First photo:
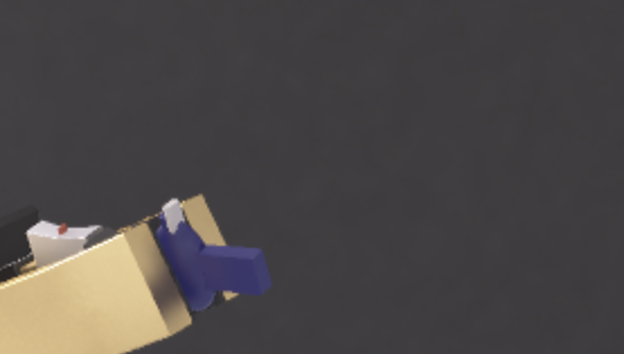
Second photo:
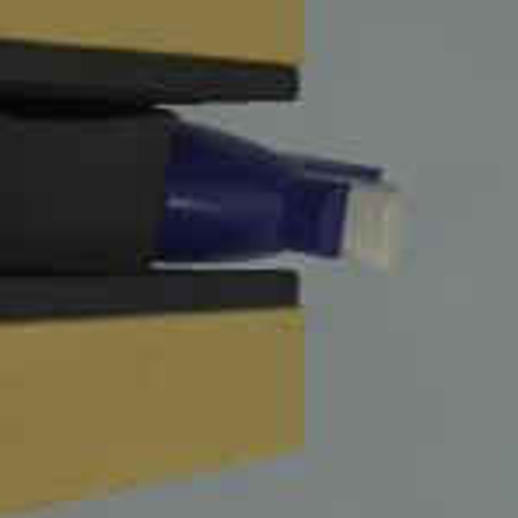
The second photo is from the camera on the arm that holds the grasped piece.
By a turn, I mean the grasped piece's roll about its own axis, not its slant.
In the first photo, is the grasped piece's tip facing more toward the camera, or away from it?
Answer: toward
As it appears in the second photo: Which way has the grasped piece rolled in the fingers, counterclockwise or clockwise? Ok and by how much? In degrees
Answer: clockwise, 9°
